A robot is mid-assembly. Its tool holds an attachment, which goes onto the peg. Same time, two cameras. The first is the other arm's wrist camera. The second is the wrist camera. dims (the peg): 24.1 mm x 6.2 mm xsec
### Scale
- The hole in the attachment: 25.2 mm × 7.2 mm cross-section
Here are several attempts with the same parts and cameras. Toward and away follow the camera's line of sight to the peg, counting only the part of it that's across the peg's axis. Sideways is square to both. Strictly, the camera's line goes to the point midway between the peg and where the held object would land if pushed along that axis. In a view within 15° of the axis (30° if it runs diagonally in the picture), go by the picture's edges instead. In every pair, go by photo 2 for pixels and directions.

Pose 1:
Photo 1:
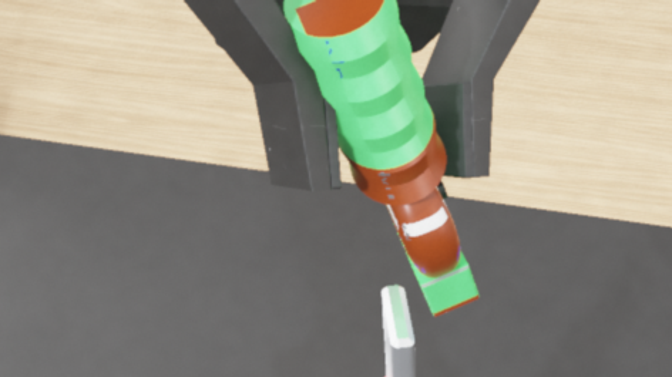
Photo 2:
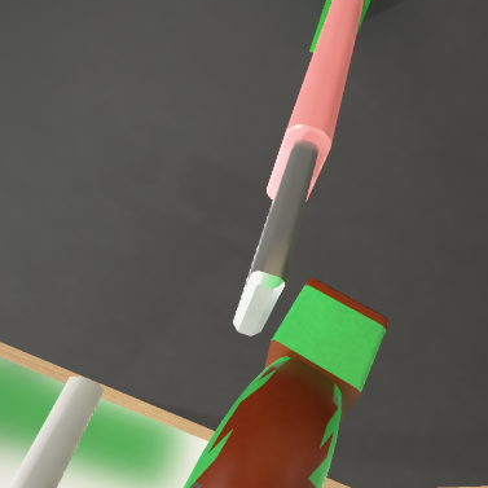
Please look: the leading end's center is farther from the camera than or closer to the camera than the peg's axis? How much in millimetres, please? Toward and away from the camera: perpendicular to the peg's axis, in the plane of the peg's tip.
closer, 6.2 mm
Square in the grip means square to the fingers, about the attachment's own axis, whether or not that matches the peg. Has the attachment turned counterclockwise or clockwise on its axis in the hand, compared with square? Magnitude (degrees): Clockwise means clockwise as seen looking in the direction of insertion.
clockwise, 14°
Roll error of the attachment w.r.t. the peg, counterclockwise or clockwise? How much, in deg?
counterclockwise, 7°
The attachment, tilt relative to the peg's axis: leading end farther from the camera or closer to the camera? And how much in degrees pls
farther, 2°
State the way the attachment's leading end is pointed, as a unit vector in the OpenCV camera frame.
[0.46, -0.58, 0.67]

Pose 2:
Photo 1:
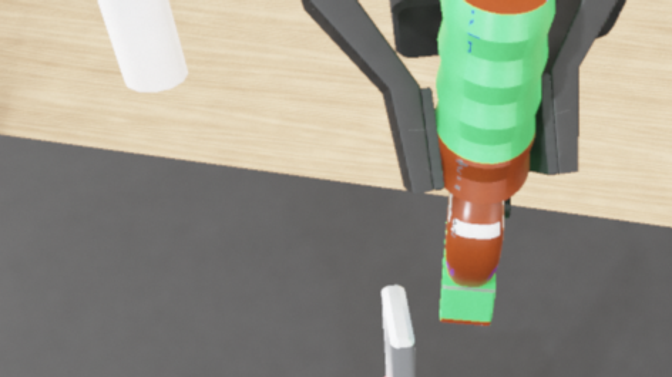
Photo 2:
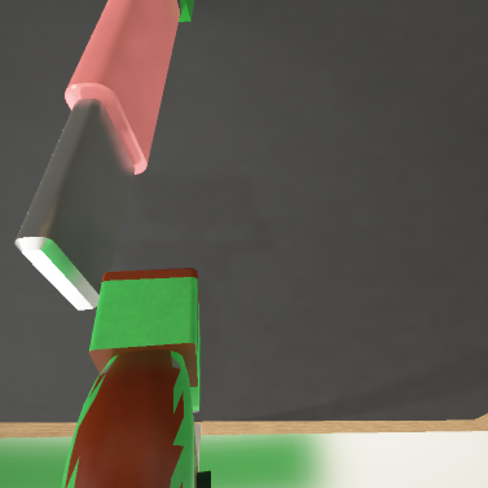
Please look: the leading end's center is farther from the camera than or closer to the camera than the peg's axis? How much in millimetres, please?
closer, 7.3 mm
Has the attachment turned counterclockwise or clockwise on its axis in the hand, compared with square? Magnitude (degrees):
clockwise, 13°
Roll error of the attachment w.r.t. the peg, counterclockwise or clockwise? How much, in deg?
clockwise, 12°
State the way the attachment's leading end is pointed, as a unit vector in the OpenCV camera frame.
[-0.14, -0.73, 0.67]

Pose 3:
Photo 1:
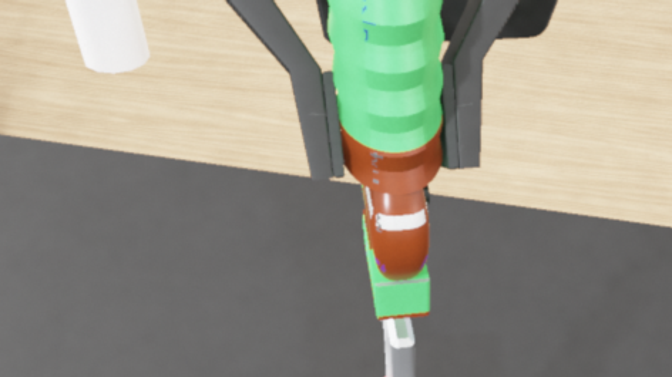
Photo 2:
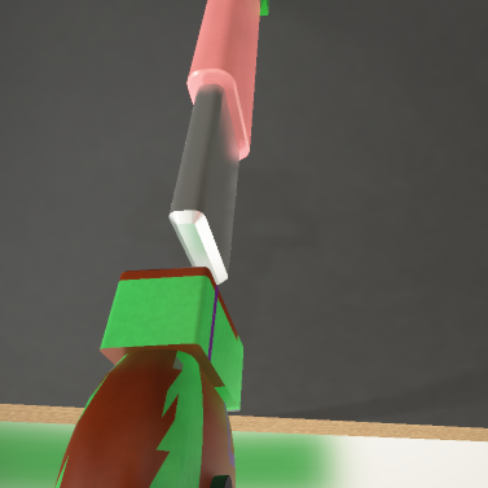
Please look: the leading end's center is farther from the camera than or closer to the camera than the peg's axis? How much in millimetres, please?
0.0 mm
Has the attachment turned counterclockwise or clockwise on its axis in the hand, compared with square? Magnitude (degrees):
0°
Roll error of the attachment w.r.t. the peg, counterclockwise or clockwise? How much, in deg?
0°
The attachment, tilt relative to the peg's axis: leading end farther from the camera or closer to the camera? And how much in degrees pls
0°
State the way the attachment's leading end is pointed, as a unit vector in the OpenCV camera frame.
[-0.03, -0.74, 0.67]
